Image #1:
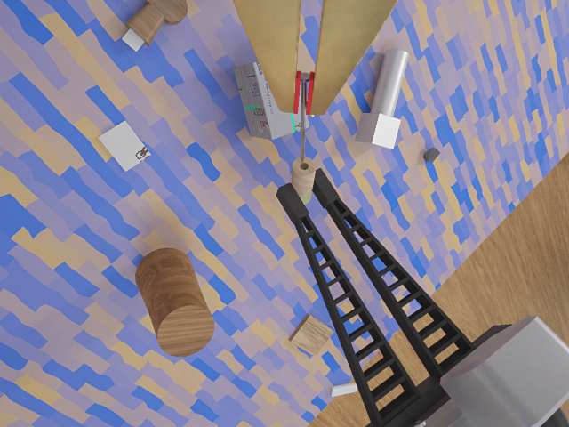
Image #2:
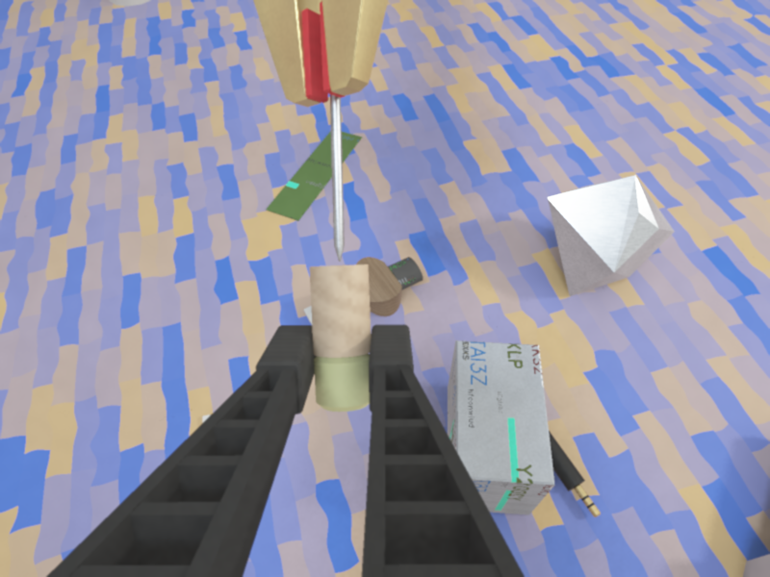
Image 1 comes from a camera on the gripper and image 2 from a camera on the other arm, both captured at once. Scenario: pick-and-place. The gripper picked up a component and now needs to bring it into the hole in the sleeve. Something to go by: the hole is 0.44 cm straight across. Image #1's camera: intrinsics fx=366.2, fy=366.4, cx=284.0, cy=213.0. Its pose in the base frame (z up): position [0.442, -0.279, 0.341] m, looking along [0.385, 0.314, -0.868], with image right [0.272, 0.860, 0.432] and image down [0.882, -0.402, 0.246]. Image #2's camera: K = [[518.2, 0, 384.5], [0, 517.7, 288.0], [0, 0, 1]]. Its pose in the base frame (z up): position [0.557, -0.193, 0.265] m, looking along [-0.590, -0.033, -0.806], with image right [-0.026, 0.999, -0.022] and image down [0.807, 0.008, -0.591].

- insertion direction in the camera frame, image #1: [-0.03, 0.51, 0.86]
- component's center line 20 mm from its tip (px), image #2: (337,163)
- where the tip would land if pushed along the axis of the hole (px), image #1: (302,163)
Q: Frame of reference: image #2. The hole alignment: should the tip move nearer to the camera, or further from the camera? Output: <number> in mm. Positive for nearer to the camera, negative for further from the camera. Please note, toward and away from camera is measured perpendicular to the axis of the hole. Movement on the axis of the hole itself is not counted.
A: 1.7
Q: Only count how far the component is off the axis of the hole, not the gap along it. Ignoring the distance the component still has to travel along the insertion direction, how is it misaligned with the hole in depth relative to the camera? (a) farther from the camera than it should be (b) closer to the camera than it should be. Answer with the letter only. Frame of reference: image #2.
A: a
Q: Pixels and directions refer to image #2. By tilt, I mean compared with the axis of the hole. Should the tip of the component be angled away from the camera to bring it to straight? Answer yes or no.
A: yes
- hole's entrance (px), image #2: (338,265)
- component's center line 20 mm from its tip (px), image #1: (303,131)
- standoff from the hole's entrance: 0.8 mm
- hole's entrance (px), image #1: (304,166)
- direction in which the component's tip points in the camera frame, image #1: [0.02, 0.58, 0.81]
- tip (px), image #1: (302,162)
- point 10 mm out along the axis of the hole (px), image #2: (336,214)
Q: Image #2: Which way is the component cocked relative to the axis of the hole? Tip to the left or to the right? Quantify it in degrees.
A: 1° left
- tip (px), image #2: (339,261)
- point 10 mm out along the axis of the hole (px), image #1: (305,152)
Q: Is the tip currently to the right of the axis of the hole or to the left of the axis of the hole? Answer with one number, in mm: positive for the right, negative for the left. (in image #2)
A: 0.2
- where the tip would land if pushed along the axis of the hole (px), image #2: (339,265)
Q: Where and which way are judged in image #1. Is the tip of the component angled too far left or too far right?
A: Too far right
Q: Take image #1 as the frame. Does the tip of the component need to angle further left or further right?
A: Further left
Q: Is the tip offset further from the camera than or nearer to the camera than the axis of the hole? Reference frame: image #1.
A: further
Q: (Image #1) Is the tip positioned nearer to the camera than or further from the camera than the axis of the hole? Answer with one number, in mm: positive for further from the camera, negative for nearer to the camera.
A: 1.4
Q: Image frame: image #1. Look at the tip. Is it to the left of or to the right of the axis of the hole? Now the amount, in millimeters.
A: 1.1 mm left
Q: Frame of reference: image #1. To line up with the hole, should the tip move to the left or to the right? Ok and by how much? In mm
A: 1.1 mm right
